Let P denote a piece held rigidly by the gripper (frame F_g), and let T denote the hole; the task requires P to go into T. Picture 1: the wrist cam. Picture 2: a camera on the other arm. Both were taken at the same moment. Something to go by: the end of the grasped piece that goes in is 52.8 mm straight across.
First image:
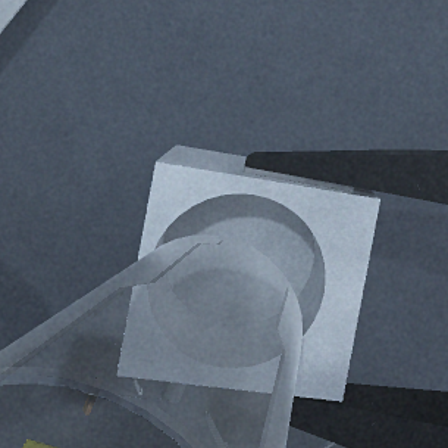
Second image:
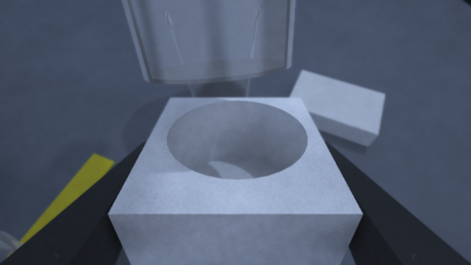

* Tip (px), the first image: (208, 327)
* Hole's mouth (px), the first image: (238, 281)
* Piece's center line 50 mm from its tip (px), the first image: (141, 432)
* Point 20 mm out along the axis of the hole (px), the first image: (236, 302)
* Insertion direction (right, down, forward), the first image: [-0.15, -0.05, 0.99]
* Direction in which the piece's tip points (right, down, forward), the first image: [0.05, -0.09, 0.99]
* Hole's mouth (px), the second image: (237, 130)
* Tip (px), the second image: (218, 69)
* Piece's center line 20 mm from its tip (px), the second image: (212, 9)
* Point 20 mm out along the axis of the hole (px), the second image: (237, 83)
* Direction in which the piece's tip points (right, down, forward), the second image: [0.08, 0.92, 0.38]
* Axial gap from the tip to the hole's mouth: 22.9 mm
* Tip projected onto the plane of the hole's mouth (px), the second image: (220, 122)
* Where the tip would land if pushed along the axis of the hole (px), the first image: (213, 300)
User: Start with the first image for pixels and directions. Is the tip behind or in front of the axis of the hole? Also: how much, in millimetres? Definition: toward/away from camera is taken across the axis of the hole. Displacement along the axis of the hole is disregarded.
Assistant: Behind, 6.6 mm
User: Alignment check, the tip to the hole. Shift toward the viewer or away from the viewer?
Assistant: Toward
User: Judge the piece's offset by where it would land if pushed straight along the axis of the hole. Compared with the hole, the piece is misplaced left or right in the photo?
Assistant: Left
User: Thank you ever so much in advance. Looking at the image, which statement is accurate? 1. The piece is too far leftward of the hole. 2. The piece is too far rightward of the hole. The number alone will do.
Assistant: 1
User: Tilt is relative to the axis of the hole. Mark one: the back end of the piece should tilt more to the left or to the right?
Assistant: right
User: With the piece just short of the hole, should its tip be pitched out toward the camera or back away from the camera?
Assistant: Back away from the camera
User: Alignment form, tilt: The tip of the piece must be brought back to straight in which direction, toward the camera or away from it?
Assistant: The tip must be brought back 4° away from the camera.
